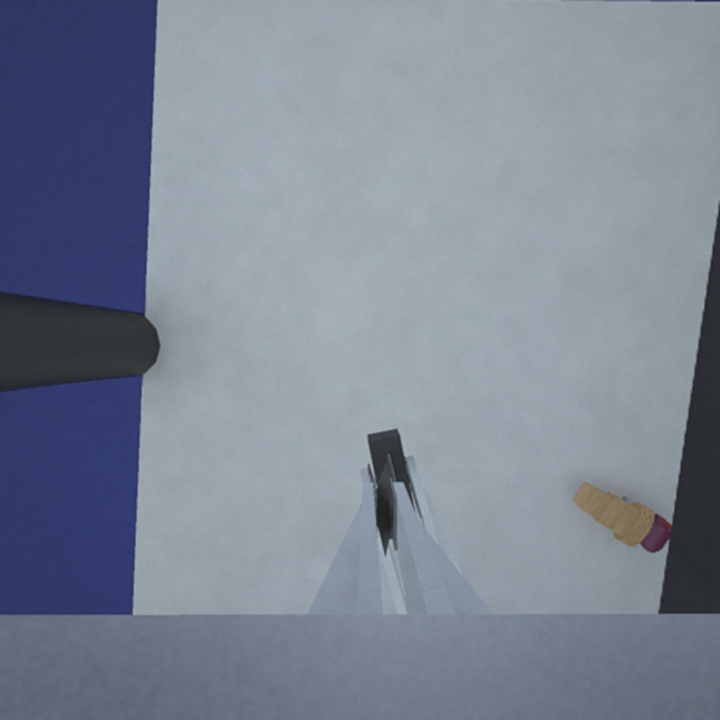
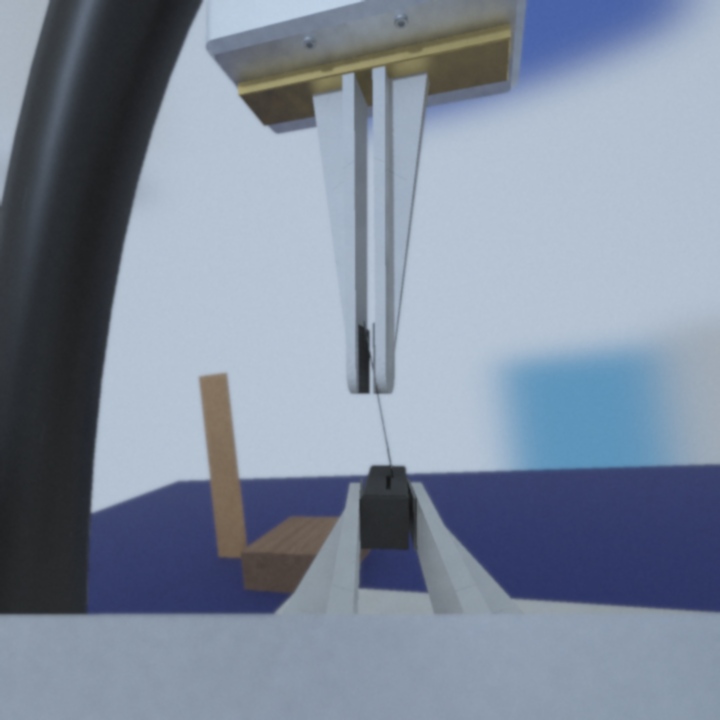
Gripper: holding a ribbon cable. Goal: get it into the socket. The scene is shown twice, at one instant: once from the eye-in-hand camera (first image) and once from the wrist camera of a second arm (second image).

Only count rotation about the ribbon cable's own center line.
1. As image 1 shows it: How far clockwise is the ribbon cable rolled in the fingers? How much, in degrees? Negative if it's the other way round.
-13.3
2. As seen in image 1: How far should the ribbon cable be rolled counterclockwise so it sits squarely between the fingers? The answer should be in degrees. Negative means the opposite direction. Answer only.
-13.3
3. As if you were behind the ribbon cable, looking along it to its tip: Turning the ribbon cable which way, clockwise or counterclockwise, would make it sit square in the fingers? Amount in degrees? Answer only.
13.3° clockwise
